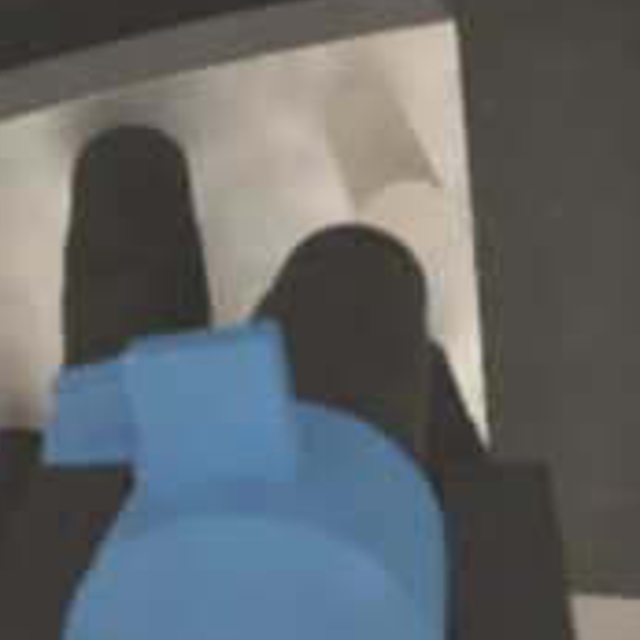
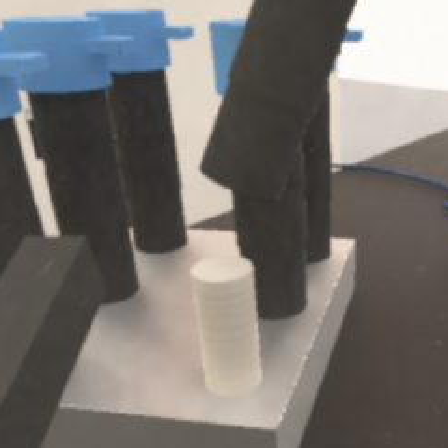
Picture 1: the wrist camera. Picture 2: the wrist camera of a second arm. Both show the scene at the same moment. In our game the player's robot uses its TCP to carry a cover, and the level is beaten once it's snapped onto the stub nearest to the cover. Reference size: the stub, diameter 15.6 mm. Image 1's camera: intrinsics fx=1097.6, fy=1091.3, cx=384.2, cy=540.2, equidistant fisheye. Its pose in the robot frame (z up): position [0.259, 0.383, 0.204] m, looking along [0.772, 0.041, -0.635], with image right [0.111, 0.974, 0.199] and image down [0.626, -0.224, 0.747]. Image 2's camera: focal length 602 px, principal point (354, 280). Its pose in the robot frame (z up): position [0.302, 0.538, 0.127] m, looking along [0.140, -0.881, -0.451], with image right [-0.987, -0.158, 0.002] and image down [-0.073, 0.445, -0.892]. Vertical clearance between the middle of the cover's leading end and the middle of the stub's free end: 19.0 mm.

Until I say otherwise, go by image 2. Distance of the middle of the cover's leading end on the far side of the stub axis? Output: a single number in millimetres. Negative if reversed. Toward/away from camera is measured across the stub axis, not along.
10
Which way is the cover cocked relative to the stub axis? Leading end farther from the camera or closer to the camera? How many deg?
Closer, 3 degrees
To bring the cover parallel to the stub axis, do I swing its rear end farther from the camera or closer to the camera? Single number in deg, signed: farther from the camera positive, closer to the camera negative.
-3
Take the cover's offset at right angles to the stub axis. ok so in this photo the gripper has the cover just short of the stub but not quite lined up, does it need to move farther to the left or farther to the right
farther to the left
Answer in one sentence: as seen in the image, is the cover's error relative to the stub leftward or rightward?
Its error is rightward.
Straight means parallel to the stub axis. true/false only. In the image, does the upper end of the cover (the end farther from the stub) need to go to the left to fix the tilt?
true
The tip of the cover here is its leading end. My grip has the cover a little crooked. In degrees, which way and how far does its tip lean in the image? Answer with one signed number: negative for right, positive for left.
24°
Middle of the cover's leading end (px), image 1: (352, 295)
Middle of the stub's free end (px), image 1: (406, 222)
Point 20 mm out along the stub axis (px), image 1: (435, 295)
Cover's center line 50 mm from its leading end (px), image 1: (313, 438)
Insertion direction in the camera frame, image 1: [-0.20, -0.75, 0.63]
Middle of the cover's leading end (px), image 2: (239, 183)
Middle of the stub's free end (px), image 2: (222, 268)
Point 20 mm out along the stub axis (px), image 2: (214, 194)
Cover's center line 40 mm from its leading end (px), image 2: (295, 32)
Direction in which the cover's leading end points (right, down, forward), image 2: [-0.39, 0.87, 0.29]
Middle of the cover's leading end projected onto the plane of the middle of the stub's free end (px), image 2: (245, 250)
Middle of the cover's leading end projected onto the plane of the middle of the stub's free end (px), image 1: (330, 226)
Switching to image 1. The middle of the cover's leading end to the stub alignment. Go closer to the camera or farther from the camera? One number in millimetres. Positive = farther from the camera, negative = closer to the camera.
4
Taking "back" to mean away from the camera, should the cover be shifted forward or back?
back
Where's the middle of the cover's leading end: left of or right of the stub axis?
Left
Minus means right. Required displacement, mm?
-11 mm
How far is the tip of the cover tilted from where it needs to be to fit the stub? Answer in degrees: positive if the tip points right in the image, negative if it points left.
+8°
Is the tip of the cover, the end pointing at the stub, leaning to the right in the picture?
Yes
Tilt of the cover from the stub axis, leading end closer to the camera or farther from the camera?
Farther
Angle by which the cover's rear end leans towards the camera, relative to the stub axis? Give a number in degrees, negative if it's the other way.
23
